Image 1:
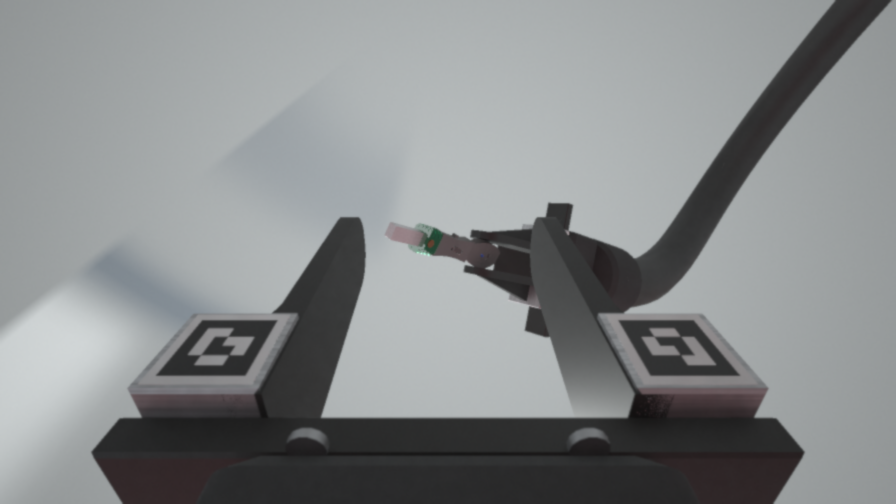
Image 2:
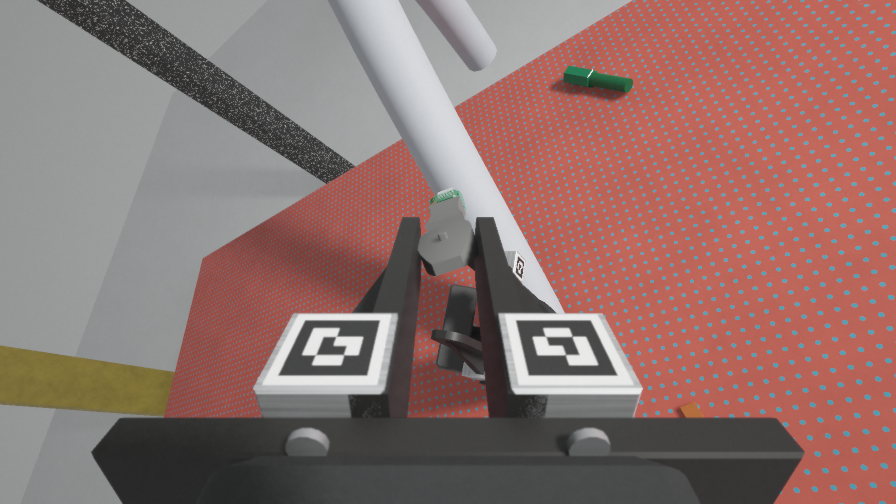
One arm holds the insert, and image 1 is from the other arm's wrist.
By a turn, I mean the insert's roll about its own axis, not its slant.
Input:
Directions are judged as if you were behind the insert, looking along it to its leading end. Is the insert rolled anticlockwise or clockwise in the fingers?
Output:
Anticlockwise

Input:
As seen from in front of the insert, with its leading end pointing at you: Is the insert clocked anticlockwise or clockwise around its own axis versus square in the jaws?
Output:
Clockwise
